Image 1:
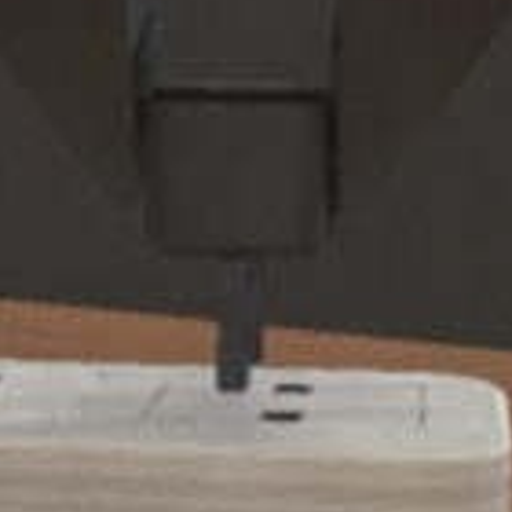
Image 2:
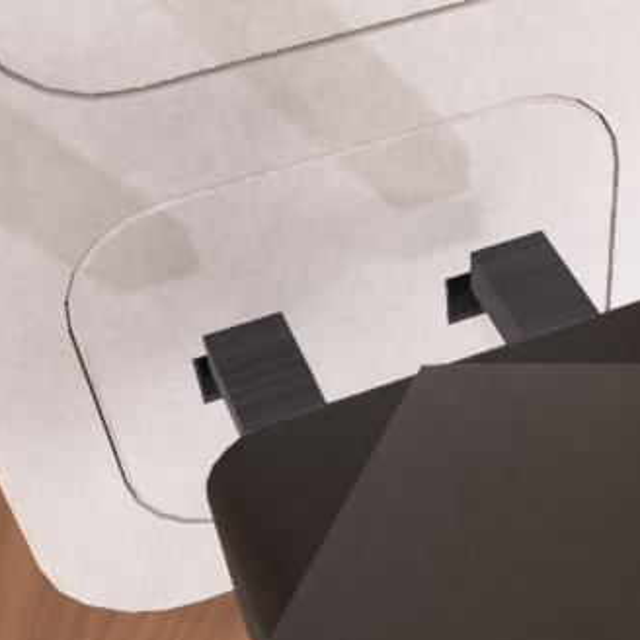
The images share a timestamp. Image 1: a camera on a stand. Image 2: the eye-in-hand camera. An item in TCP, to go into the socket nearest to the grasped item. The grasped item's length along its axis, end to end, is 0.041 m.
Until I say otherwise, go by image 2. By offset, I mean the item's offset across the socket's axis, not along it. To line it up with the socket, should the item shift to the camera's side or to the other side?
the other side
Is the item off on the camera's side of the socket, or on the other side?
the camera's side
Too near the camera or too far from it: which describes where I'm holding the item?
Too near the camera.
